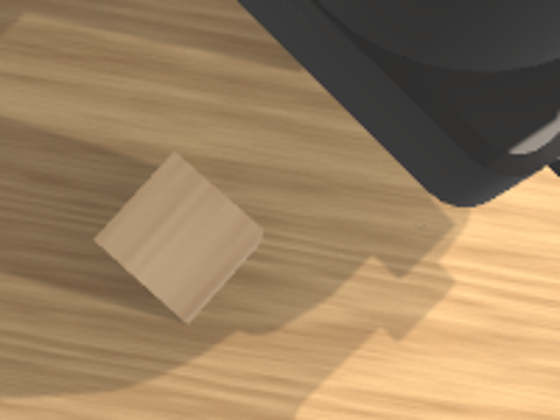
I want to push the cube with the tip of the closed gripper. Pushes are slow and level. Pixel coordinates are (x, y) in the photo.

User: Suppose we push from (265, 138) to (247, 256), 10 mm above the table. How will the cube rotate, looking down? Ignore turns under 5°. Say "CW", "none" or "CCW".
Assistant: CW
